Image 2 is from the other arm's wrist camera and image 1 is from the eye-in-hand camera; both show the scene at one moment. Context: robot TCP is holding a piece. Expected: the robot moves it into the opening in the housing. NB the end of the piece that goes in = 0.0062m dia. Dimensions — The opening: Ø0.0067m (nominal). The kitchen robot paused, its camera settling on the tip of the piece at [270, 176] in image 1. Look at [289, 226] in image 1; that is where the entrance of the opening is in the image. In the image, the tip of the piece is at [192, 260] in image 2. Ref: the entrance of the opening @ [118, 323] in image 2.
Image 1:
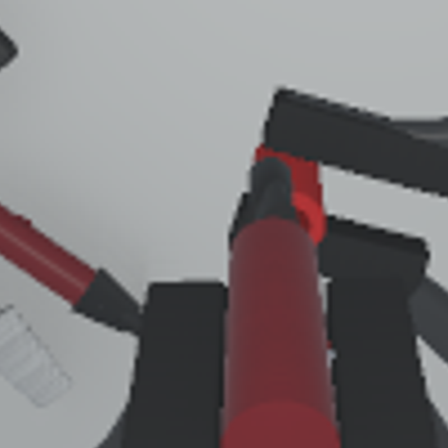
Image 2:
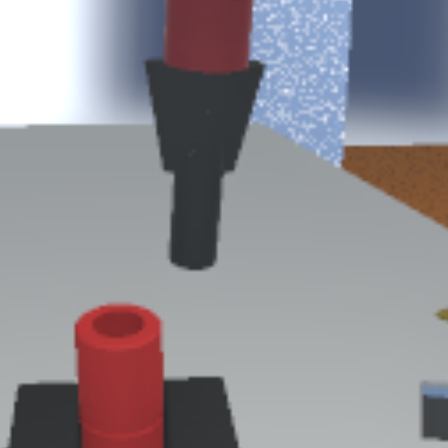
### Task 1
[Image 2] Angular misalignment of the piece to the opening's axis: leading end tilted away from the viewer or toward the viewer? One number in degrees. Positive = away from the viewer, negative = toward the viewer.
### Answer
-1.0

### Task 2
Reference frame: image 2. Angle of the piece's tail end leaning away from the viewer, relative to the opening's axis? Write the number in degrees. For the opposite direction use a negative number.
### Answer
1.0

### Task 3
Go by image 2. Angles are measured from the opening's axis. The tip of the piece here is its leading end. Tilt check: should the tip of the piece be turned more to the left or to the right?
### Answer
right

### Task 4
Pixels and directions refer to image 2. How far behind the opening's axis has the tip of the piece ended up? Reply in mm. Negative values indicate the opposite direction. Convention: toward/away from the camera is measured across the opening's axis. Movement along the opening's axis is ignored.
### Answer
6

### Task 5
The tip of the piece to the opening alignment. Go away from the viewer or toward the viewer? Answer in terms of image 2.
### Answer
Toward

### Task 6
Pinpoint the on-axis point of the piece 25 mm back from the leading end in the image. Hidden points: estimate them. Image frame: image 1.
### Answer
[273, 252]

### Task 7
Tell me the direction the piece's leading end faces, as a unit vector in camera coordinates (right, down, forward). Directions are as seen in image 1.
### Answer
[-0.01, -0.18, 0.98]

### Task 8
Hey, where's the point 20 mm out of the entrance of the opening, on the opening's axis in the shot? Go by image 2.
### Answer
[112, 176]

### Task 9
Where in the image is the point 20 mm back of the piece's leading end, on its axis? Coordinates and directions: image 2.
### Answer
[202, 111]

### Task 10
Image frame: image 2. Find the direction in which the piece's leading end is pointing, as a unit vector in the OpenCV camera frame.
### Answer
[-0.03, 0.96, 0.29]

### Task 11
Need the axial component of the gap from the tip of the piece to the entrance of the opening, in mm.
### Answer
6

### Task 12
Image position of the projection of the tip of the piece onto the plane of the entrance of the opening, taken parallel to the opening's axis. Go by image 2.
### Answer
[192, 297]

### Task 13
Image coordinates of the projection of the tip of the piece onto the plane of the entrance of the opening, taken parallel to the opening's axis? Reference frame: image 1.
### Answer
[269, 159]

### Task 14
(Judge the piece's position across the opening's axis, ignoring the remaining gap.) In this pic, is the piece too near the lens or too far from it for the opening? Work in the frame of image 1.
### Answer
Too near

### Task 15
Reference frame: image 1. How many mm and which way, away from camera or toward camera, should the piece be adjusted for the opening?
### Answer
11 mm away from the camera.

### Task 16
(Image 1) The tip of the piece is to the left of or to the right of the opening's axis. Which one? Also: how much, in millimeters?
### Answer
3 mm left
